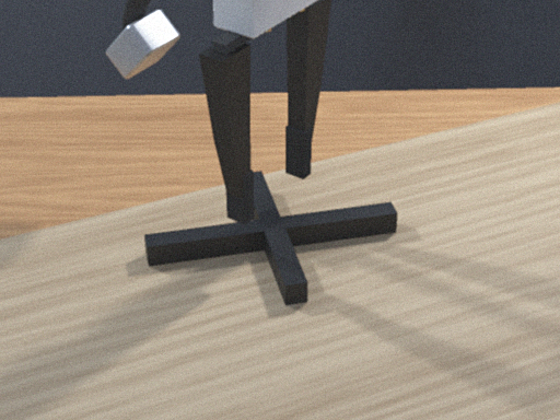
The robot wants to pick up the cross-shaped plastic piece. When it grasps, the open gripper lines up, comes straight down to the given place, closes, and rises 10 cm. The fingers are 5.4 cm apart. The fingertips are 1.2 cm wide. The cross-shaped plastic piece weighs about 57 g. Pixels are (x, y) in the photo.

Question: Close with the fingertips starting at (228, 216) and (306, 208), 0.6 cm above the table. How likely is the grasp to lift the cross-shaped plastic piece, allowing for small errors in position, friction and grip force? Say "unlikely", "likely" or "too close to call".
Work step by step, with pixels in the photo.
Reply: Way in: clear.
The fingers overlap it by 1.0 cm from their tips.
Width at the pads: 1.4 cm
Once gripped, the pads press on it head-on.
Weight: about 57 g
Center of mass: (272, 233), 2.8 cm horizontally from the middle of where it's gripped
The pads can hold that.
Answer: likely
